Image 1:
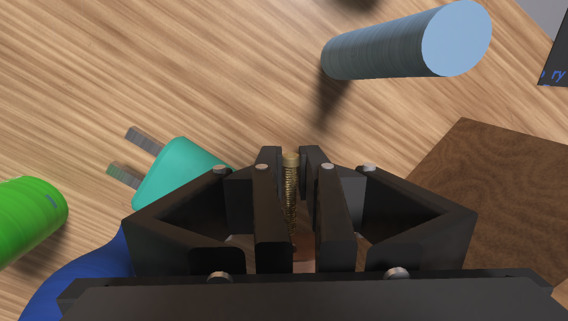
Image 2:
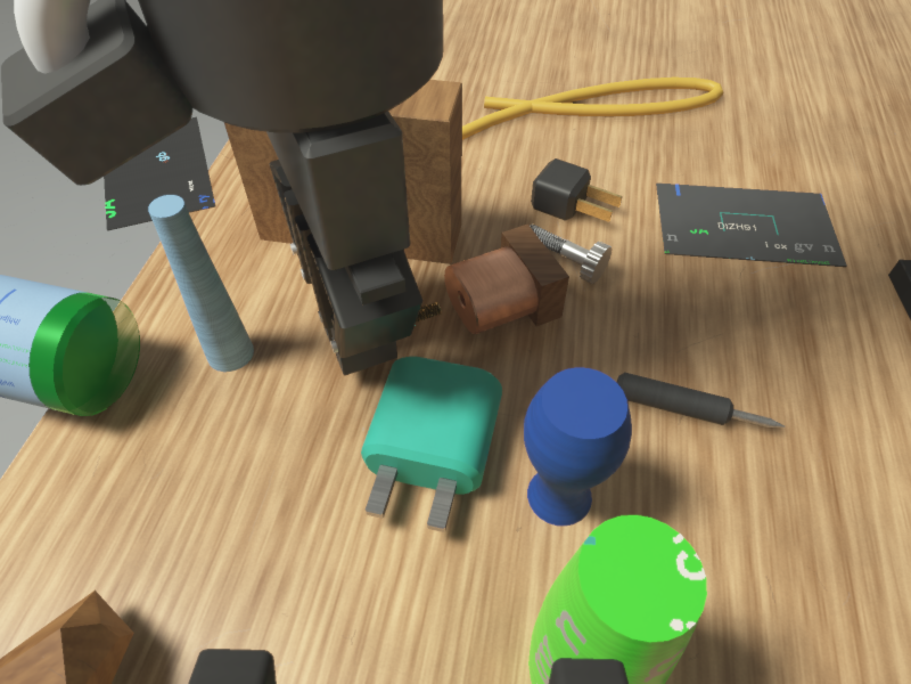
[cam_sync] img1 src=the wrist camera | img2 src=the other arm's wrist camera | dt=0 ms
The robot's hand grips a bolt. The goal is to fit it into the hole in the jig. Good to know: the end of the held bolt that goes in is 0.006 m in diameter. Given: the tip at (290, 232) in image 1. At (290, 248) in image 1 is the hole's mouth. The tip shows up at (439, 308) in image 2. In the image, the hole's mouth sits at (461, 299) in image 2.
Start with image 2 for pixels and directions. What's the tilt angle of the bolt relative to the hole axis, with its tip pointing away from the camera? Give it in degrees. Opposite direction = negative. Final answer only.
-1
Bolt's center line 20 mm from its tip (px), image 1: (290, 199)
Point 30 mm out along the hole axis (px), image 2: (396, 322)
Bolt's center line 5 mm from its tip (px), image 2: (428, 311)
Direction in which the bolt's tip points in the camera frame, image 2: [0.92, -0.32, 0.25]
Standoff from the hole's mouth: 11 mm
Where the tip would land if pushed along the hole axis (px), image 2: (461, 300)
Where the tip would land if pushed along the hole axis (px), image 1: (291, 247)
